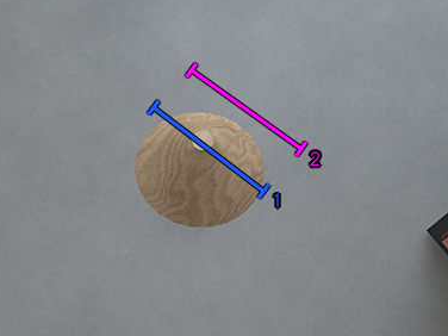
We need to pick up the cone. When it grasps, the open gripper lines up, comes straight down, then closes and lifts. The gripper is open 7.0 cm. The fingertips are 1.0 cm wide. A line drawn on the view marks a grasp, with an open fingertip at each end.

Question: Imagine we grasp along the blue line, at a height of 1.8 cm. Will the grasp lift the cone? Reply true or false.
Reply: false
